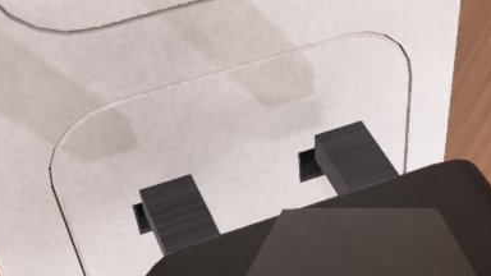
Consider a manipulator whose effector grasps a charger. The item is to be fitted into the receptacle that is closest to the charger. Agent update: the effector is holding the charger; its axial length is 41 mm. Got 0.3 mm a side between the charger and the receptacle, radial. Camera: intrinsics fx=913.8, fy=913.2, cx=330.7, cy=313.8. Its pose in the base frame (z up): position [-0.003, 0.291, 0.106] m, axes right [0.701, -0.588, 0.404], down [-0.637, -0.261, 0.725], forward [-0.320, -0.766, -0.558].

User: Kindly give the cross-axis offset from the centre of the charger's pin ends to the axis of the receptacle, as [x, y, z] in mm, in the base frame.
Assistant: [-4.2, -5.0, 0.0]
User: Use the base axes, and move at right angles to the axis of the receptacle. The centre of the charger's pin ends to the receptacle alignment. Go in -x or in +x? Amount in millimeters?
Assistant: 4 mm -x
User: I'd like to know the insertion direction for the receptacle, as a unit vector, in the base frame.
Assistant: [0.00, 0.00, -1.00]
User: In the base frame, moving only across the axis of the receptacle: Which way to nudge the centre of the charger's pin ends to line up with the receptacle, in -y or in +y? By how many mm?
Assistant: 5 mm -y
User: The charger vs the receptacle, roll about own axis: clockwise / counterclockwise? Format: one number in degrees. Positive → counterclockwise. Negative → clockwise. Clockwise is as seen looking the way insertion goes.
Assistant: 0
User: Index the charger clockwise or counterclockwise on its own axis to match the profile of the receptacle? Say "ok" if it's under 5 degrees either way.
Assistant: ok
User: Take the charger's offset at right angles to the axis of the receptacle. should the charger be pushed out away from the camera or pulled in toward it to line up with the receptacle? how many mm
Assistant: pushed out away from the camera, 6 mm
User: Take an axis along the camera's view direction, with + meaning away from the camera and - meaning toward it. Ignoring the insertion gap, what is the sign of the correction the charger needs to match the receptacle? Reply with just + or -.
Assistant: +
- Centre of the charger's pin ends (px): (253, 163)
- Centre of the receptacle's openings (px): (247, 184)
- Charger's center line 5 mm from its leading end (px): (268, 190)
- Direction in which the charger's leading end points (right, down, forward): [-0.40, -0.72, 0.56]
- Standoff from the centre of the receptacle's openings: 3 mm
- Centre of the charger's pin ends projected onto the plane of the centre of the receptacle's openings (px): (243, 146)
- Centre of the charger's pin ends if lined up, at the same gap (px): (257, 201)
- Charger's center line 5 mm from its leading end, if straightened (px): (268, 190)
